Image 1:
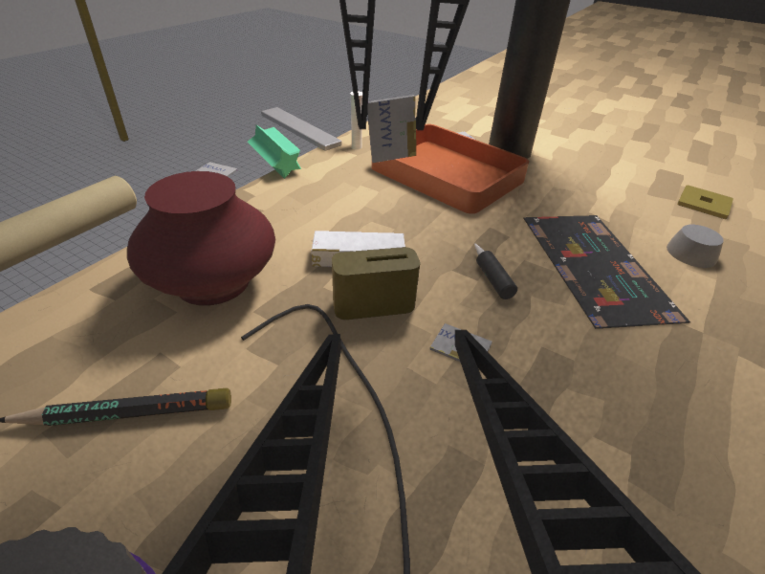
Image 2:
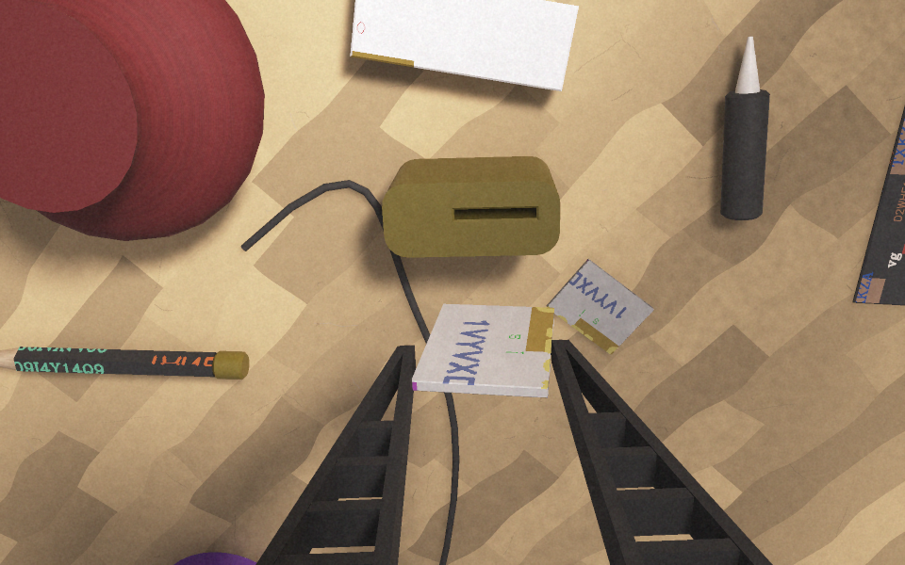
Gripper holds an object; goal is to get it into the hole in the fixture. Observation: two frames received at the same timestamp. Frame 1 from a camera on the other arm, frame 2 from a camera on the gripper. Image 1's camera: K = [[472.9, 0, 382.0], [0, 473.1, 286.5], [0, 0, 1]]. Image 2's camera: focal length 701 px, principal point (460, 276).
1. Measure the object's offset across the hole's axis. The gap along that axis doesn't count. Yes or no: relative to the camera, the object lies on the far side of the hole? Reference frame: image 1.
No
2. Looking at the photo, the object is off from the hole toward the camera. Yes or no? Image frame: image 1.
Yes
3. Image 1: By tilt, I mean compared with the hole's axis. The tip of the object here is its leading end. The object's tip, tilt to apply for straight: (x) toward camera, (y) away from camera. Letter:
x
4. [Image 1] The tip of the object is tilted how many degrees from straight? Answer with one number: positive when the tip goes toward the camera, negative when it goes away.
-4°
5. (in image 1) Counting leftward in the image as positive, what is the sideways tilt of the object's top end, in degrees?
6°
